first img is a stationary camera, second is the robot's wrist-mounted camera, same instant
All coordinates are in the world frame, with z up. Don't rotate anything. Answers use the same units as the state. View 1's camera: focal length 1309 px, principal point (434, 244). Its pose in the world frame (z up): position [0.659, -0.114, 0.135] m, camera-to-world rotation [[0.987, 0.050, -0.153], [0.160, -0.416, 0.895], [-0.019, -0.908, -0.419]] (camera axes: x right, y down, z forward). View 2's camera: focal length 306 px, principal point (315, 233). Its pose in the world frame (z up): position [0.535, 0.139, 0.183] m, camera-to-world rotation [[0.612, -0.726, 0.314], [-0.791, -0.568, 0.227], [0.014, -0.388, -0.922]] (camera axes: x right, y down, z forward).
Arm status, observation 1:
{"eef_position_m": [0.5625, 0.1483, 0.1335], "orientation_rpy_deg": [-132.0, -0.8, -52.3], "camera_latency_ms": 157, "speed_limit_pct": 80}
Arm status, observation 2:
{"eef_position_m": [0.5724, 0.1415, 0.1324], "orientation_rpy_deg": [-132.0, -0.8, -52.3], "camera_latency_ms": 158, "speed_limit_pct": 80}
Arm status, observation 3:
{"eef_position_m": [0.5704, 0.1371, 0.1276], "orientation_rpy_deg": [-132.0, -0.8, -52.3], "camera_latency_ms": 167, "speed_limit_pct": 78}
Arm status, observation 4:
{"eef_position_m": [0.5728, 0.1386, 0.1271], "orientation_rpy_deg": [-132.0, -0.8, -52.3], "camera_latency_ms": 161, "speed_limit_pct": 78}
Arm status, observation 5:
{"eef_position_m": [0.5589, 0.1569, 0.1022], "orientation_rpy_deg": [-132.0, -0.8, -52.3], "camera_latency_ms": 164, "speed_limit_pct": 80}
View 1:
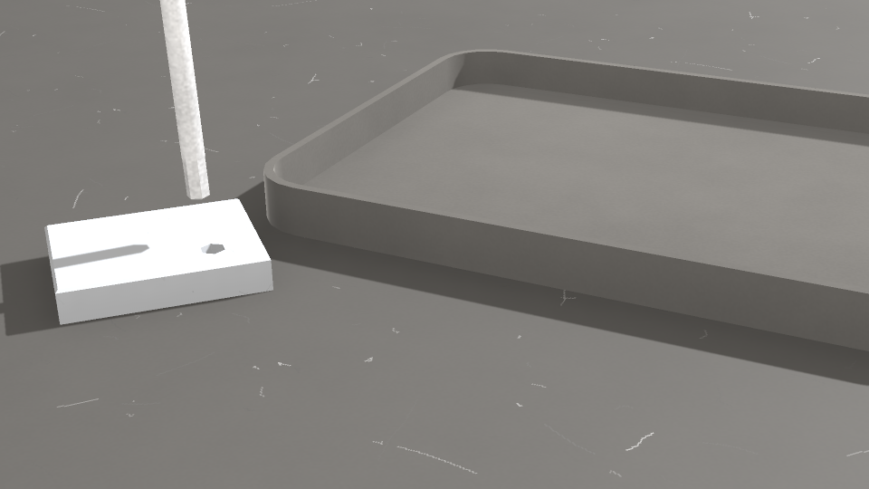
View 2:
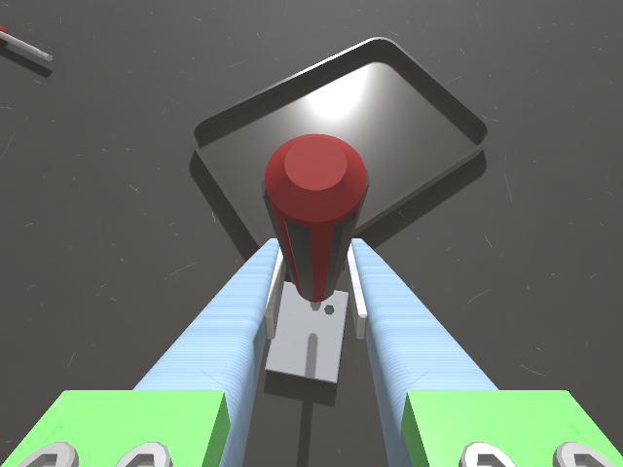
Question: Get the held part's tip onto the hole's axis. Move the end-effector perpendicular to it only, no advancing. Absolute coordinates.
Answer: [0.5634, 0.1505, 0.1022]
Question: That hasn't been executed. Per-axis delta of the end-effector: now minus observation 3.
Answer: [-0.0115, 0.0198, -0.0254]
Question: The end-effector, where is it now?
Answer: [0.5589, 0.1569, 0.1022]
